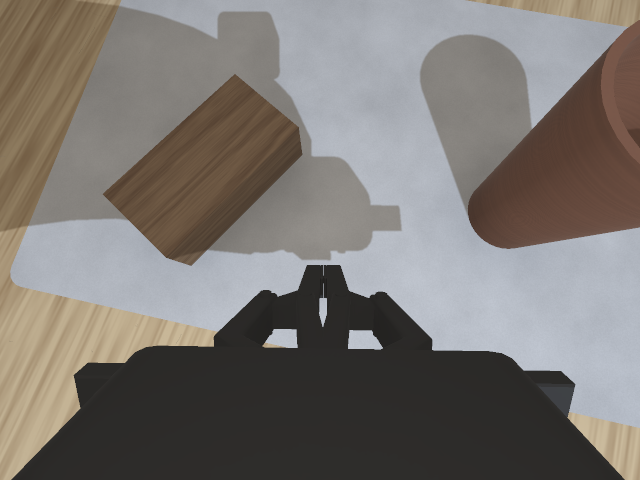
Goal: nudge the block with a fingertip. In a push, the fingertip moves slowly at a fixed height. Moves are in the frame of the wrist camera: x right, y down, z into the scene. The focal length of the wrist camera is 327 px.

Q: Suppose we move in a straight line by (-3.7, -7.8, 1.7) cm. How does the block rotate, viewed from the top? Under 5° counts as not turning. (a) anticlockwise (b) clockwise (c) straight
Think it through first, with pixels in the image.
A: The push goes from (323, 274) to (256, 131).
In the image, it goes mostly up.
The center of mass is at (212, 172). Projected to the push's height, it's at (207, 166).
The push's line passes right of the center of mass.
Pushing up, right of the center of mass, turns it counterclockwise.
Answer: a

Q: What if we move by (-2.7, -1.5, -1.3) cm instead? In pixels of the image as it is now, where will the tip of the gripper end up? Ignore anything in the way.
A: (266, 244)
